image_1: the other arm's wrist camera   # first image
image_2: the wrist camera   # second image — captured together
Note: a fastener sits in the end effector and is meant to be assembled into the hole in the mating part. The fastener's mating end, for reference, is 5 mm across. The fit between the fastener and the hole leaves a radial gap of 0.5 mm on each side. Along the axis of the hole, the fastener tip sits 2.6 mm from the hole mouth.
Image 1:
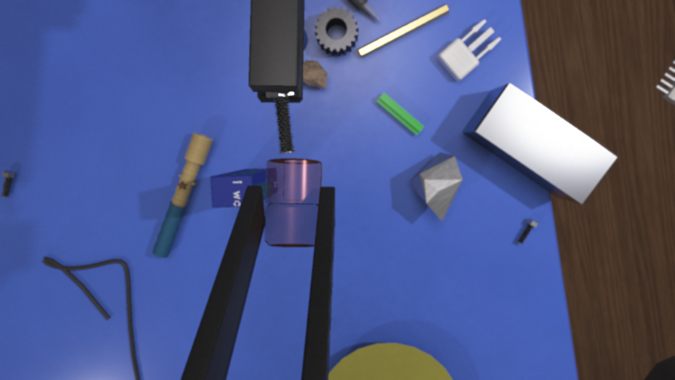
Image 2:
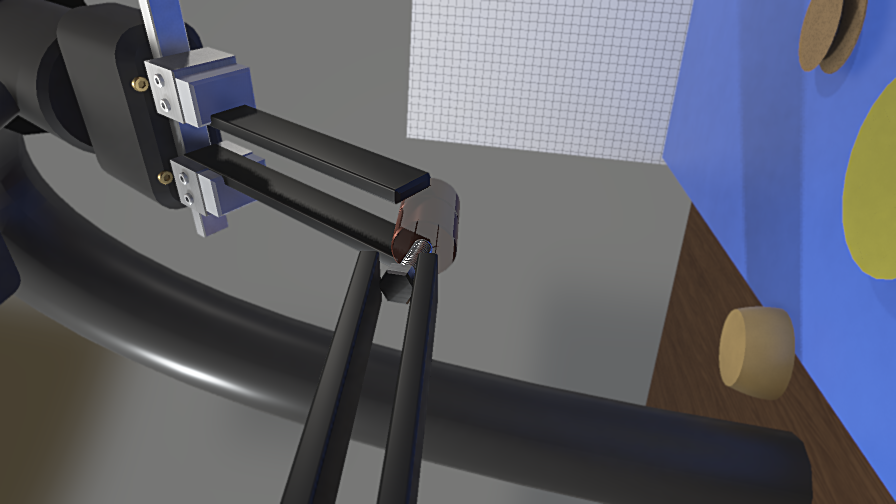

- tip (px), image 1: (287, 152)
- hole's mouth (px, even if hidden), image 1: (294, 161)
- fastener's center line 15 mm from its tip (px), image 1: (281, 100)
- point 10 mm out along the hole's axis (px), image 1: (295, 127)
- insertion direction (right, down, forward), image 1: [-0.02, 1.00, -0.05]
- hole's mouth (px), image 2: (423, 249)
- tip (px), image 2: (423, 247)
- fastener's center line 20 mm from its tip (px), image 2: (396, 288)
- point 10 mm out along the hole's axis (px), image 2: (420, 273)
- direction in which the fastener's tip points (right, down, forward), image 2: [0.24, -0.43, 0.87]
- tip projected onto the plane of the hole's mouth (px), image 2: (424, 242)
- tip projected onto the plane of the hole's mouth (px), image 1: (286, 161)
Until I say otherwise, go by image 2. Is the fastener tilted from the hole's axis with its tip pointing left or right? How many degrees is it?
right, 12°
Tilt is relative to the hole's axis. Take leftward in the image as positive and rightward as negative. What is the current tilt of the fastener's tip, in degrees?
-12°
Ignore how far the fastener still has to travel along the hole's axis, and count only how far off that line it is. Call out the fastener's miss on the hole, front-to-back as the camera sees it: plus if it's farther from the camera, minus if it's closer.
-2.2 mm
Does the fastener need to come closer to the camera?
No.
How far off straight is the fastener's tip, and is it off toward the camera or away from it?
5°, away from the camera
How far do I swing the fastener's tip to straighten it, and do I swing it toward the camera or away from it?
5°, toward the camera
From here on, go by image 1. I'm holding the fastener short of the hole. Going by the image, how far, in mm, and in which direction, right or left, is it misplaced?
2.2 mm, left
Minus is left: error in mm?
-2.2 mm
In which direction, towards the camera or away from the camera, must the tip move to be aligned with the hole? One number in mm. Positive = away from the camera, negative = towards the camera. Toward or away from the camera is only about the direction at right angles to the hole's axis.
-0.3
